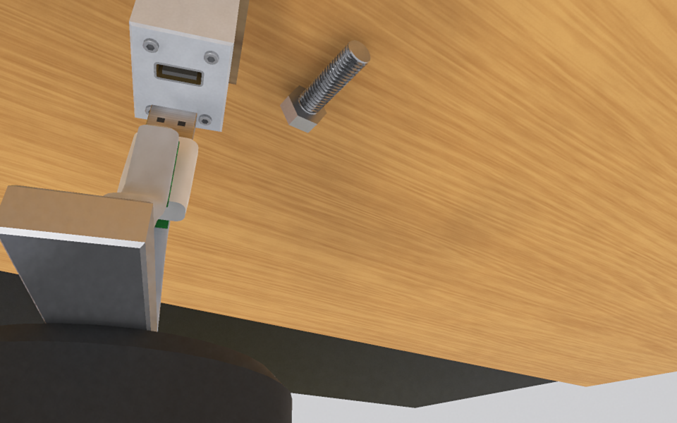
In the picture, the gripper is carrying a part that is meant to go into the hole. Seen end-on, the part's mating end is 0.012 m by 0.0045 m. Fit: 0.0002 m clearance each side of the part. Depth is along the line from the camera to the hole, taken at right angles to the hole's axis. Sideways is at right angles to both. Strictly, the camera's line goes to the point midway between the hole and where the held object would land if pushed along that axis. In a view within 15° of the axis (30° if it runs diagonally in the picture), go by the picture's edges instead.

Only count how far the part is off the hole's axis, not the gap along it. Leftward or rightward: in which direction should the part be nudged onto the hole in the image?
Leftward

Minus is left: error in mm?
1 mm

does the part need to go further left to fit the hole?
yes

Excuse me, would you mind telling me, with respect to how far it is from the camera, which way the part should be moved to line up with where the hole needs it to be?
Nearer the camera

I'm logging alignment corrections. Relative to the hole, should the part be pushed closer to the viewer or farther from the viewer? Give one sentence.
It should be pushed closer to the viewer.

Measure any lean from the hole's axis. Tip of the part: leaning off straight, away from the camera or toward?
Away

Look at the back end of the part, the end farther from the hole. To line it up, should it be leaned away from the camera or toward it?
Away

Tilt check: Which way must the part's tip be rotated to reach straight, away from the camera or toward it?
The tip must be rotated 6° toward the camera.
